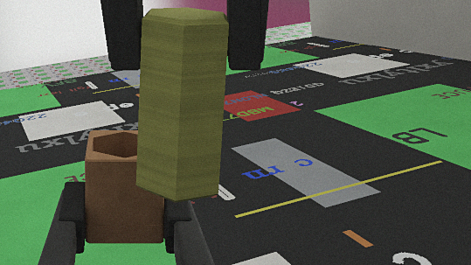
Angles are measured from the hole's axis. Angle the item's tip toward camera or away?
toward
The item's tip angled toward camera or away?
away
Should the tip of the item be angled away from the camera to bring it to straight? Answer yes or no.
no
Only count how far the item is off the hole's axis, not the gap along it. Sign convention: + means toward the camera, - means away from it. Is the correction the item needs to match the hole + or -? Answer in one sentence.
The correction is -.
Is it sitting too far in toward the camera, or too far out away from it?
Too far in toward the camera
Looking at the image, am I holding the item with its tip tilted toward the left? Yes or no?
Yes
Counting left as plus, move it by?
14.0 mm
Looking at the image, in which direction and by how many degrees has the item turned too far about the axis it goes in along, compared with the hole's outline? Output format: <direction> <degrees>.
clockwise 9
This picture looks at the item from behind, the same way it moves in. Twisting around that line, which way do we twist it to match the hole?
Counterclockwise.
